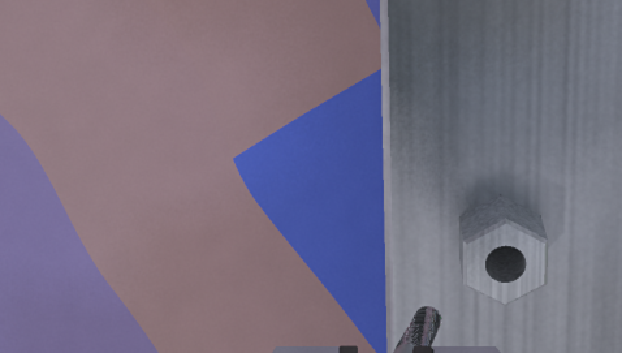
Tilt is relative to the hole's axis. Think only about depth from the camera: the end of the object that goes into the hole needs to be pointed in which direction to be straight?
Toward the camera
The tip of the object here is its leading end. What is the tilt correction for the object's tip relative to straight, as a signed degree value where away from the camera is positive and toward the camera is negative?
-15.0°
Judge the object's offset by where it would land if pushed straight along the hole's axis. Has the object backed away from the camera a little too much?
Yes
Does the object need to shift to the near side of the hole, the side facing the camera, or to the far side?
near
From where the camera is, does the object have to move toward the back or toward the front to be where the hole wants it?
front
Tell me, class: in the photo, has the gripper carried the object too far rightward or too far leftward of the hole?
It has carried it too far leftward.
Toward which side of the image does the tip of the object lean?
Right
